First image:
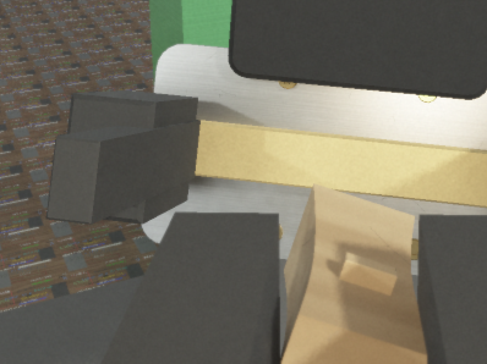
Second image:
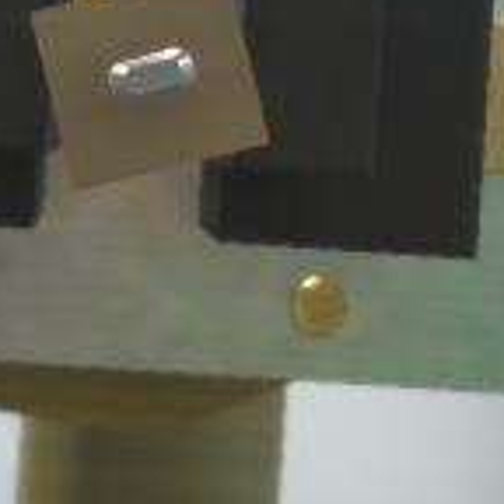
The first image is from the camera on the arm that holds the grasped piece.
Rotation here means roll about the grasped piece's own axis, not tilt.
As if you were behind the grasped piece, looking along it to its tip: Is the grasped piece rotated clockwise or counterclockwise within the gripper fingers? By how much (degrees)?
clockwise, 18°

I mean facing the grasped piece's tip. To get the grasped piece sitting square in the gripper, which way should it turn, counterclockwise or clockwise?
clockwise

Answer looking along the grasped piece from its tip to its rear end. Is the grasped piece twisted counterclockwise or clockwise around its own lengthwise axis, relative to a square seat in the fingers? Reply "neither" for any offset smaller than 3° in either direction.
counterclockwise

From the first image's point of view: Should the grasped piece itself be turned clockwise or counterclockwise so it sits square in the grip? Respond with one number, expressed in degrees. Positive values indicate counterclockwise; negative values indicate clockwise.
18
